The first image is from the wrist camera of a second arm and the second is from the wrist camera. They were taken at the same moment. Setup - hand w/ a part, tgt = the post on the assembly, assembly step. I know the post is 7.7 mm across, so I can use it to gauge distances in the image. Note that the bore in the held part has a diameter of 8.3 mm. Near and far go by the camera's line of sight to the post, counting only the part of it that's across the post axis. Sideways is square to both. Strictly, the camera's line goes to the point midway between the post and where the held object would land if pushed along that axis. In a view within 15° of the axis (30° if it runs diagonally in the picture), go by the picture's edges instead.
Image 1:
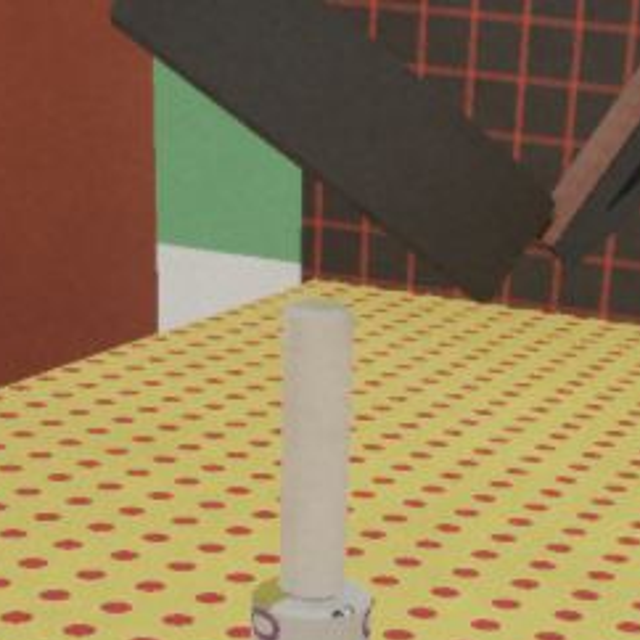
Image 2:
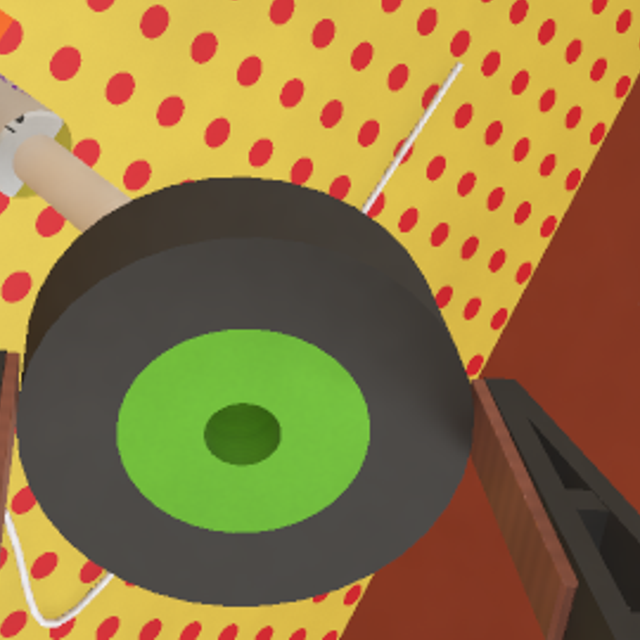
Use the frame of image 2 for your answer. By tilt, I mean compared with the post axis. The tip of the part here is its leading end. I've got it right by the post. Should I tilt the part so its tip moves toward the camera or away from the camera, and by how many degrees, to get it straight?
Tip toward the camera, 23.1°

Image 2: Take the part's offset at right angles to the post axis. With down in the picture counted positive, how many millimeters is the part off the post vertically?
3.4 mm

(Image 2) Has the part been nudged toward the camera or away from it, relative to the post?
Away from it

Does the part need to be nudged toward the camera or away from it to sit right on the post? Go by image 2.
Toward it

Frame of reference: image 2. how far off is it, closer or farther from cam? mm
farther, 5.4 mm

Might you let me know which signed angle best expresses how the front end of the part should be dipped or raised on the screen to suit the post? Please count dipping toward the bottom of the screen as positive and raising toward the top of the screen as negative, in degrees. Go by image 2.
+24.3°

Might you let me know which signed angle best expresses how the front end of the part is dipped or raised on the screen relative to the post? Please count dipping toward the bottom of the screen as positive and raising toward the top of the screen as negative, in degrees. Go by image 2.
-24.3°

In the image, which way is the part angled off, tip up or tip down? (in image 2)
Tip up
